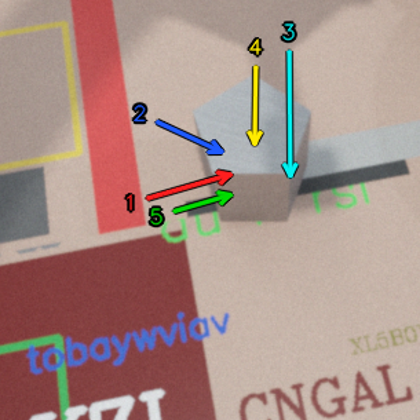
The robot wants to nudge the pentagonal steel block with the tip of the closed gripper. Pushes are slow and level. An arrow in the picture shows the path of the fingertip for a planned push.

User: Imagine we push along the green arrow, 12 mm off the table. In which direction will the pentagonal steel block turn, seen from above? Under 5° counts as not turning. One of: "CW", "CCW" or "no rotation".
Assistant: CCW

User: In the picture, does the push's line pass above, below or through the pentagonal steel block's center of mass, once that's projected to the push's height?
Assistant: Below it

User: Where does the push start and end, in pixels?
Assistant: From (174, 211) to (230, 194)
